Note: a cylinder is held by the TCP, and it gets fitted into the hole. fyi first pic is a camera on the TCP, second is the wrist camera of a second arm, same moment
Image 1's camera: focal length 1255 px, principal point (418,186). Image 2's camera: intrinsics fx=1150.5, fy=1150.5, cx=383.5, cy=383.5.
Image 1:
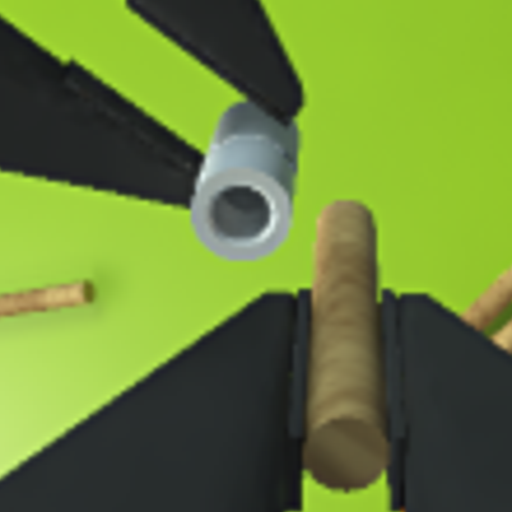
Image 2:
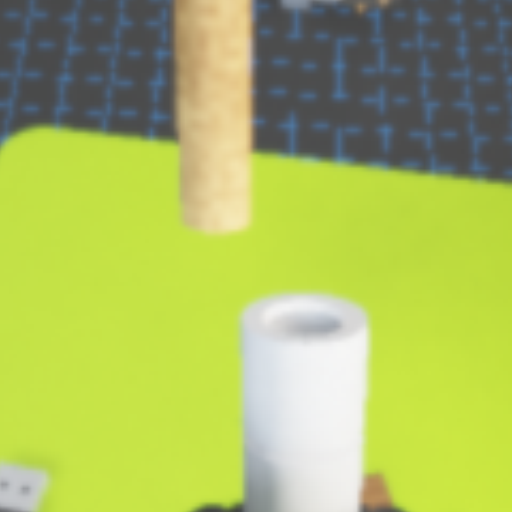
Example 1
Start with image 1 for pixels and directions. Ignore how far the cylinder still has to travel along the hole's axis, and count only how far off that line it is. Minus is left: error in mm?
11.7 mm
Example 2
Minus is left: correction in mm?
-11.7 mm
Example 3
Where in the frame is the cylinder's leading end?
(346,227)
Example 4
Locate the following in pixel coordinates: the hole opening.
(241,215)
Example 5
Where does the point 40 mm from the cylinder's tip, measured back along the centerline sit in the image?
(346,415)
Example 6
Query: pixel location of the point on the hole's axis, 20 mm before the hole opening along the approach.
(225,288)
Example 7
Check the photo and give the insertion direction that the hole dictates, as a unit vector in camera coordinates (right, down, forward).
[-0.05, -0.34, 0.94]
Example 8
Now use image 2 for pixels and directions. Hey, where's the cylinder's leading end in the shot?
(215,220)
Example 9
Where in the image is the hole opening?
(305,318)
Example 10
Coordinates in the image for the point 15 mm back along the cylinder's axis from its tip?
(213,59)
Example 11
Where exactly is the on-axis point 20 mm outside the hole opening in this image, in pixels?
(309,98)
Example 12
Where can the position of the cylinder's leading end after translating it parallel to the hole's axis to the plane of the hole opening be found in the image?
(216,281)
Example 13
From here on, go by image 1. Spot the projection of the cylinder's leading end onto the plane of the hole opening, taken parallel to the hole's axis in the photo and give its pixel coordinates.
(346,206)
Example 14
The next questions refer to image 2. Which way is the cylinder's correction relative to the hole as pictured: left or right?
Right
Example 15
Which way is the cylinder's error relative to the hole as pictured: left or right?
Left
